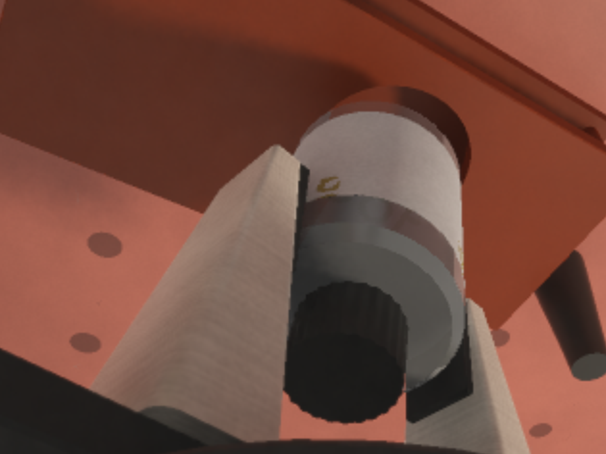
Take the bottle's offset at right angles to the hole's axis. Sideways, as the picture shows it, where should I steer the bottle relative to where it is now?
Further right
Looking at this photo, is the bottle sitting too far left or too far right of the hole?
It's sitting too far left.
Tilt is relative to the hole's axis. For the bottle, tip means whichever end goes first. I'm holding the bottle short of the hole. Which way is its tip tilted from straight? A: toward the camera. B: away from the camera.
B
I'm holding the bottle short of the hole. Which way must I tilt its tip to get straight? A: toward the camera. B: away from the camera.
A
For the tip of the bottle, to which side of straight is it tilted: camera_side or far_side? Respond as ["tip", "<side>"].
["tip", "far_side"]
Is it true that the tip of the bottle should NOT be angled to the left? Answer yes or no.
no
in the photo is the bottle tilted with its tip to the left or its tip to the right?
right
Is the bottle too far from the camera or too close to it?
Too close to the camera, by 5.3 mm.
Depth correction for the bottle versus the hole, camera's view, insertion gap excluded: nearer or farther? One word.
farther
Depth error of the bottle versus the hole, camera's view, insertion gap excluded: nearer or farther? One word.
nearer
